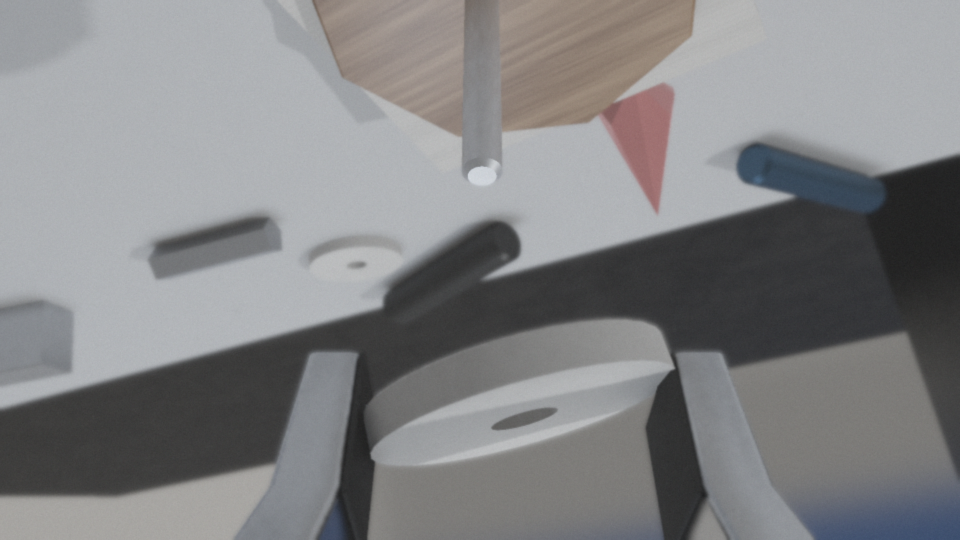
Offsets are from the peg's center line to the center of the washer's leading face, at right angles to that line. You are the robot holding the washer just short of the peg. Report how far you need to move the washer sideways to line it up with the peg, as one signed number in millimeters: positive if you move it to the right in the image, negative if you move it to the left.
-4.4 mm

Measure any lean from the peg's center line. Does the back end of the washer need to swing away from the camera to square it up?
No

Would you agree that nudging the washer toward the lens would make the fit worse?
Yes

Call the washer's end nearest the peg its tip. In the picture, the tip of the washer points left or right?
left

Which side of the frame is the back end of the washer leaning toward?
Right

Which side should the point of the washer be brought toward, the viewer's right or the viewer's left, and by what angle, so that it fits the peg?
The viewer's right, 14°
